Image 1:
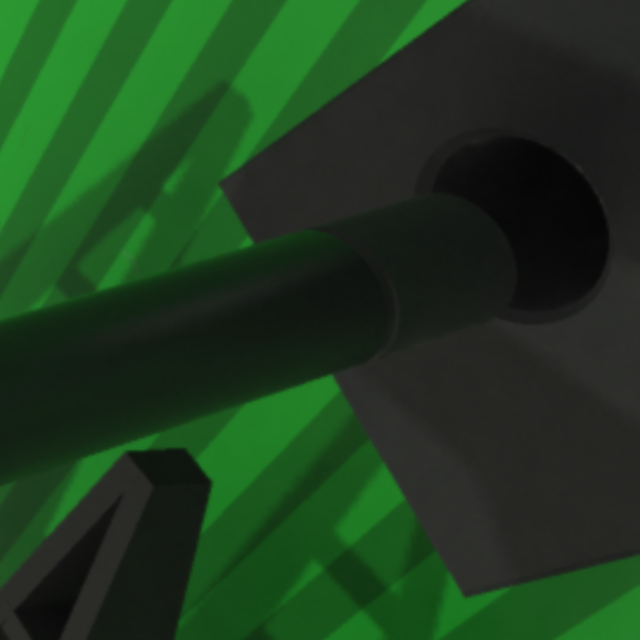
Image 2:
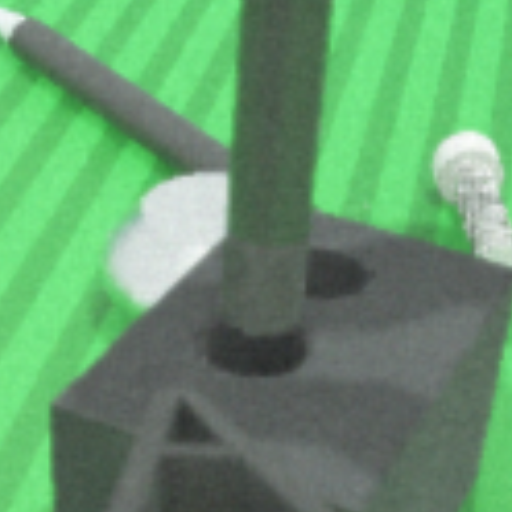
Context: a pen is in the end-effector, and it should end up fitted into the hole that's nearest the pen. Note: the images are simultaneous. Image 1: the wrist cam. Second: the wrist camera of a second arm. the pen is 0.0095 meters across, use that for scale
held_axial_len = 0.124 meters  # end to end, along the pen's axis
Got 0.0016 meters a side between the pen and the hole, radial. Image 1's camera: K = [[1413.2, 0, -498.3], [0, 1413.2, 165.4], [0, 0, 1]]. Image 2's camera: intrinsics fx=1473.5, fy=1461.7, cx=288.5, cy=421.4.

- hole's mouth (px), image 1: x=506, y=226
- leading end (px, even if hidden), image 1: x=459, y=256
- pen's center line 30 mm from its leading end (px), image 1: x=111, y=366
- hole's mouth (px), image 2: x=254, y=342
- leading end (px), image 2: x=259, y=318
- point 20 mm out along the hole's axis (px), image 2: x=266, y=193
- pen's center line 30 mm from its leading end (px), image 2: x=280, y=77
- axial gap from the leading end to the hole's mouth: 4.3 mm
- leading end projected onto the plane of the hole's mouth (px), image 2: x=257, y=348
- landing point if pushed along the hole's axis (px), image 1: x=504, y=242

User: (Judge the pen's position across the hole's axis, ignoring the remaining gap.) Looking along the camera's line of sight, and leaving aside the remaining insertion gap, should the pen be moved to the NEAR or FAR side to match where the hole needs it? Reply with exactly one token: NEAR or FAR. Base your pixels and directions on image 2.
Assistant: FAR

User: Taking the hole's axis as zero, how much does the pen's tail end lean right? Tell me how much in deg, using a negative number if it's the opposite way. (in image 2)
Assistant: 0

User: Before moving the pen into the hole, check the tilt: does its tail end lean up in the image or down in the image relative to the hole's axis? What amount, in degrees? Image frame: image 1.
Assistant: 0 degrees

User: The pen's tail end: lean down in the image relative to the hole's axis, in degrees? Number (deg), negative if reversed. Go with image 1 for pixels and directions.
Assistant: 0
